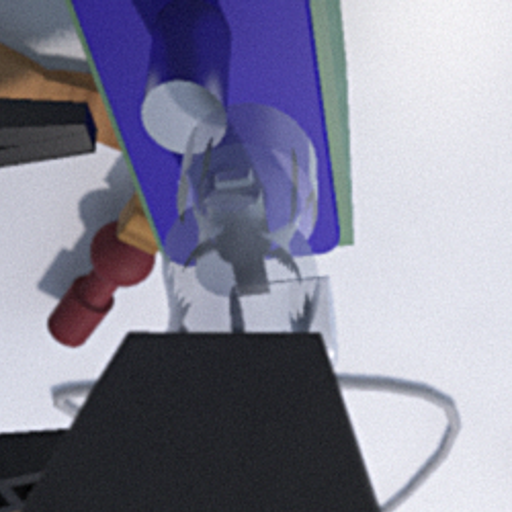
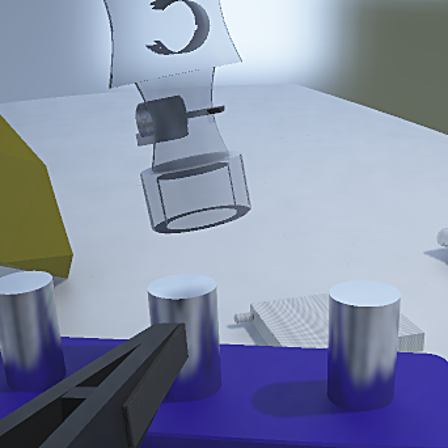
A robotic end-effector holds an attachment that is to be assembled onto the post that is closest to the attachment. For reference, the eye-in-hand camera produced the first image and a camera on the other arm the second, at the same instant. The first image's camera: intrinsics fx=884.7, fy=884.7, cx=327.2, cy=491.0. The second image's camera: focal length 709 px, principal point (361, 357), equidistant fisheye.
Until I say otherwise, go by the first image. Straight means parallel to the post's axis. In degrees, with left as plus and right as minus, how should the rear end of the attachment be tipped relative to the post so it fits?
-2°
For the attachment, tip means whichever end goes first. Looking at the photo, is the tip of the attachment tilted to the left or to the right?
To the right.
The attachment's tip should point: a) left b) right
a
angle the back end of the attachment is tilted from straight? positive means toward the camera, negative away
+10°
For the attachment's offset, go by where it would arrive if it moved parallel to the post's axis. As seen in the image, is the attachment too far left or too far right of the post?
Too far right
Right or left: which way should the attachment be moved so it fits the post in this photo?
left
